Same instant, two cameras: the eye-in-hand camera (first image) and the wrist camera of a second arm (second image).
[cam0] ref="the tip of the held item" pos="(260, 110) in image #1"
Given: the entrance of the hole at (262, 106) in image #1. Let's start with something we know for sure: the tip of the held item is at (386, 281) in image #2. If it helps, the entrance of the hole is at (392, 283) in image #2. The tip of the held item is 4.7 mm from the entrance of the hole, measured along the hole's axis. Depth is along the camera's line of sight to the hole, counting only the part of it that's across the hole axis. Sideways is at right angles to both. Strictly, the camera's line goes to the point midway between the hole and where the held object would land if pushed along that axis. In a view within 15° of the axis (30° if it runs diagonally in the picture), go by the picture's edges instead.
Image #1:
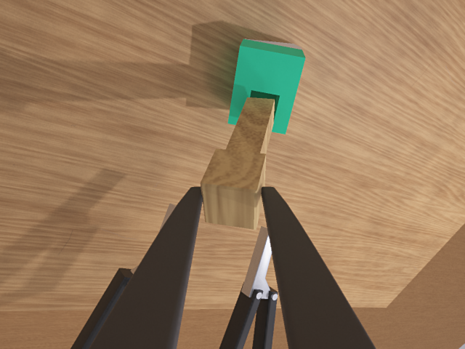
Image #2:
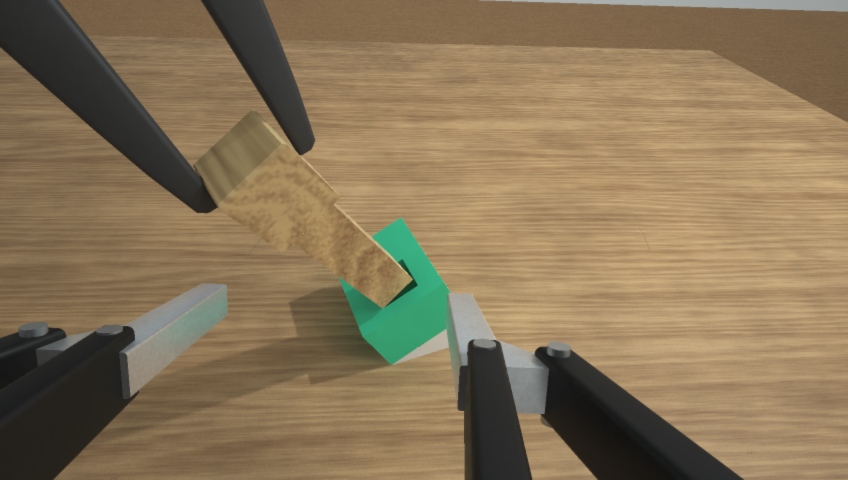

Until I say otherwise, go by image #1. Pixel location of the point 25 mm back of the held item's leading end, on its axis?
(254, 129)
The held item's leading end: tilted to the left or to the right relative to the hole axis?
right
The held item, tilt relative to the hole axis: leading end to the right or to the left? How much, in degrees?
right, 6°
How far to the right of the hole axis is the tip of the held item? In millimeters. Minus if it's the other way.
-1.2
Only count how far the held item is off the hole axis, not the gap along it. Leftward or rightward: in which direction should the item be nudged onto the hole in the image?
Rightward
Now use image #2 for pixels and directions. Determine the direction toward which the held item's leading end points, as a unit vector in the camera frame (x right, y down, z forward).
[0.40, 0.46, 0.80]
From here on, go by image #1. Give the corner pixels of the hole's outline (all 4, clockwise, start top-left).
(251, 90), (279, 95), (273, 122), (246, 117)
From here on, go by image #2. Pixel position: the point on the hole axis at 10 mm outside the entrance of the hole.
(382, 271)
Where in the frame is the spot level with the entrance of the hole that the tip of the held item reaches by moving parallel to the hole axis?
(391, 286)
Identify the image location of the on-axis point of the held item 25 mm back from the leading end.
(359, 258)
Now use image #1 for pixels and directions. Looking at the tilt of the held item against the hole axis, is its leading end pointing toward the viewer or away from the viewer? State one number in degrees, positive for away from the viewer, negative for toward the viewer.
-9
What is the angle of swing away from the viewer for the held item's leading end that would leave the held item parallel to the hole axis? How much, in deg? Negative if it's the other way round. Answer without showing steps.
9
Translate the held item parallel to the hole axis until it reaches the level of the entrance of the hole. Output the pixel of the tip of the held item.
(260, 108)
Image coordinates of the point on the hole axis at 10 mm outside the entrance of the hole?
(262, 111)
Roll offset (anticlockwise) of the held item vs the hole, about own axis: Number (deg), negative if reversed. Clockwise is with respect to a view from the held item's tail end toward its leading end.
9
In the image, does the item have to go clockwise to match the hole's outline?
Yes.
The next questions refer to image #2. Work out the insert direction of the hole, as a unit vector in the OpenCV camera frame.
[0.39, 0.61, 0.69]
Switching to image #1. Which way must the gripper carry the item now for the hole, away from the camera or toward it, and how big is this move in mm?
Toward the camera, 1.4 mm.
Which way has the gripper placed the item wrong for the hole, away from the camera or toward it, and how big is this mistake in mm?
Away from the camera, 1.4 mm.
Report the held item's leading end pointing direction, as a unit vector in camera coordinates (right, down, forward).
[0.22, -0.62, 0.75]
